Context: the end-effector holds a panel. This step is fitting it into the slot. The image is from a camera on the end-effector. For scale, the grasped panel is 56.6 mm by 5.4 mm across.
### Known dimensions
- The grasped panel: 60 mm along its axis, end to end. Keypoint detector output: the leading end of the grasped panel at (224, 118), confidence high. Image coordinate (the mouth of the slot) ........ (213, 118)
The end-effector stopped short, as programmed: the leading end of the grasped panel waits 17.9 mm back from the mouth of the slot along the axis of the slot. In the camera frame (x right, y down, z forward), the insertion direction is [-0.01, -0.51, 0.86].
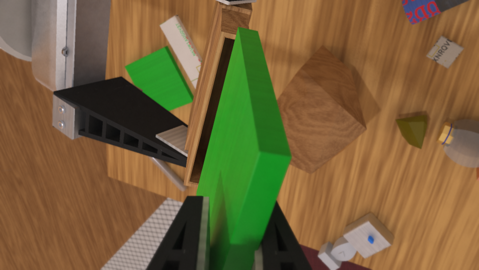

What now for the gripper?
Swing the panel's rear end 2 deg left, pivoting on its leading end. Shift the panel 3.3 mm left and 9.9 mm away from the camera. Then slide it straight in.
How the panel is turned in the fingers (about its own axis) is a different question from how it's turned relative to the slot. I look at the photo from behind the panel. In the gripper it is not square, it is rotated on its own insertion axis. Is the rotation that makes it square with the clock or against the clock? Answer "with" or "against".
against
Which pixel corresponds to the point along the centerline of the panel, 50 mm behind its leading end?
(231, 239)
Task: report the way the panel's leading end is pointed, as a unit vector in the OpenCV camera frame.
[-0.05, -0.51, 0.86]
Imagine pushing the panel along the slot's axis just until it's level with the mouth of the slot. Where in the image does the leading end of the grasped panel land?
(224, 92)
